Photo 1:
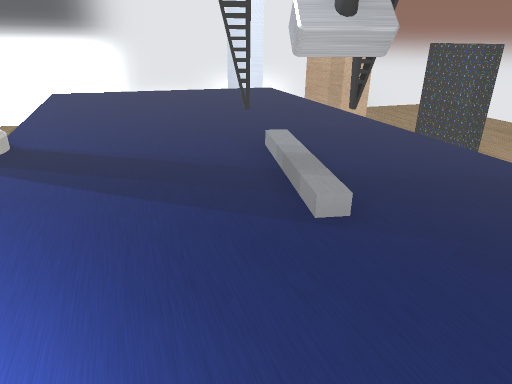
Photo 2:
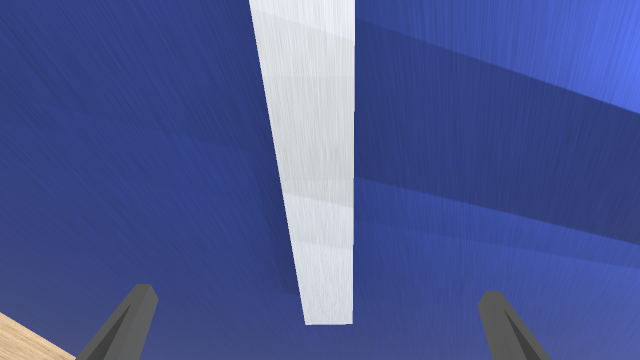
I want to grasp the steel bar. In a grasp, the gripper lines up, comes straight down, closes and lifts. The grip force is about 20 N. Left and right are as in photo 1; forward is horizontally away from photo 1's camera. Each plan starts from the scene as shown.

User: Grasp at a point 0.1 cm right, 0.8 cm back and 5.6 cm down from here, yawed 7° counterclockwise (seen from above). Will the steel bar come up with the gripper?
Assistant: Yes.

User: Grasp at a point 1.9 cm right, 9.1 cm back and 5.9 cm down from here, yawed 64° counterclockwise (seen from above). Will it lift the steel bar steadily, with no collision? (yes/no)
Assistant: no

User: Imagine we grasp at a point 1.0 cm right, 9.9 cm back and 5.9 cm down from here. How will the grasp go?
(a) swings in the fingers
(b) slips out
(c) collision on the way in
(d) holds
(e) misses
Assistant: a

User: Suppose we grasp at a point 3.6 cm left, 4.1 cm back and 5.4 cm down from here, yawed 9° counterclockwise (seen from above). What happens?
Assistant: A finger hits the steel bar on the way in.

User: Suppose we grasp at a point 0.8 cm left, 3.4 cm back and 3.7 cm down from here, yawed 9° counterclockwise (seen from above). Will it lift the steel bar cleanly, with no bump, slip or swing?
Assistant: No

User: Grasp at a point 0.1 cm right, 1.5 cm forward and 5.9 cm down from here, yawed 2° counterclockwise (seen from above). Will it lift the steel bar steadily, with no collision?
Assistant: Yes

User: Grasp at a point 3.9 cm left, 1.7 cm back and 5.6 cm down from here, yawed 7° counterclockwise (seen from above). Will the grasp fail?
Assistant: Yes

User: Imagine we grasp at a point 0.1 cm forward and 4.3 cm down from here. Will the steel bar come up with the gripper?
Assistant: No.

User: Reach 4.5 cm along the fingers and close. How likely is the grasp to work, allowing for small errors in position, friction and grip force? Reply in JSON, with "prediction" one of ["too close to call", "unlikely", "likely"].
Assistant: {"prediction": "too close to call"}

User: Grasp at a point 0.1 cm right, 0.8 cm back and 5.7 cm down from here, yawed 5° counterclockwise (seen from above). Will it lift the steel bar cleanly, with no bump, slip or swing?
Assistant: Yes.
